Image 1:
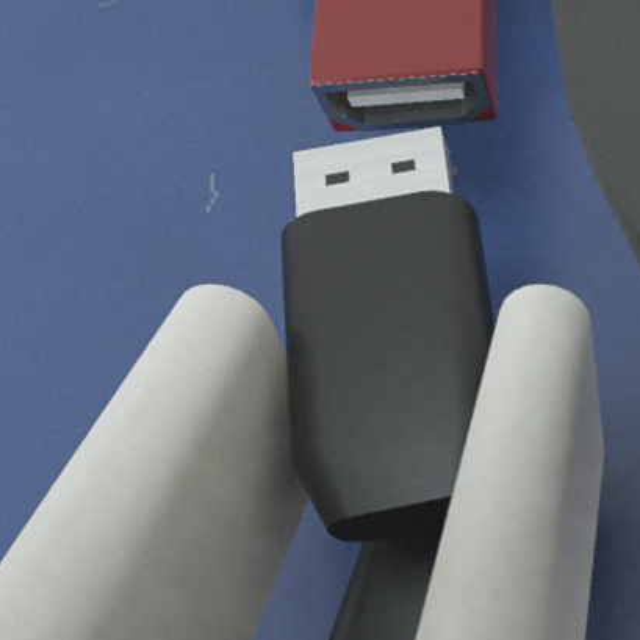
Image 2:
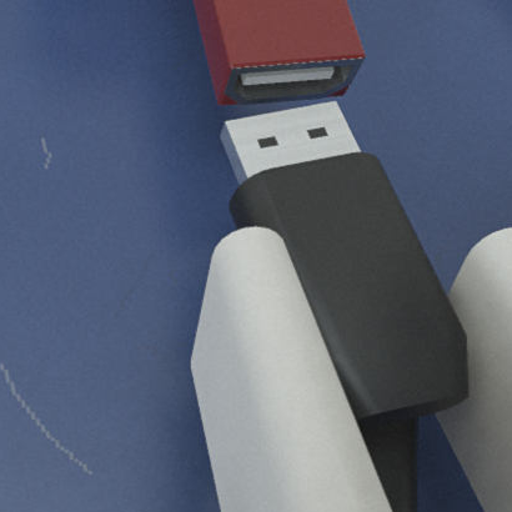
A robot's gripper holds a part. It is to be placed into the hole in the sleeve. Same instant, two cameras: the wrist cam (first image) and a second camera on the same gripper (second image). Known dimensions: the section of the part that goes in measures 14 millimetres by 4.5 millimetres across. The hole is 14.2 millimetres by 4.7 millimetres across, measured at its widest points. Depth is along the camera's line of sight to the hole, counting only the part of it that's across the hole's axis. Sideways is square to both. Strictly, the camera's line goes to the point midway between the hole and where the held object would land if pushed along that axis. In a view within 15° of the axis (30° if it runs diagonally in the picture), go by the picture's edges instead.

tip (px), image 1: (374, 153)
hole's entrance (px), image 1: (405, 103)
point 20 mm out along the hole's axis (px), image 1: (399, 275)
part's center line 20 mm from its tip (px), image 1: (392, 327)
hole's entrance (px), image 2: (290, 82)
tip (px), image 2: (274, 122)
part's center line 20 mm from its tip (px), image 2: (336, 260)
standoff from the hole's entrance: 0.5 cm
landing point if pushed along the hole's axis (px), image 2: (265, 87)
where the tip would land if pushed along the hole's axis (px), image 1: (377, 109)
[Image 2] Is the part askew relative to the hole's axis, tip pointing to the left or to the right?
left
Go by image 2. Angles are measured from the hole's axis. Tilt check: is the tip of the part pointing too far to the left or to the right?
left
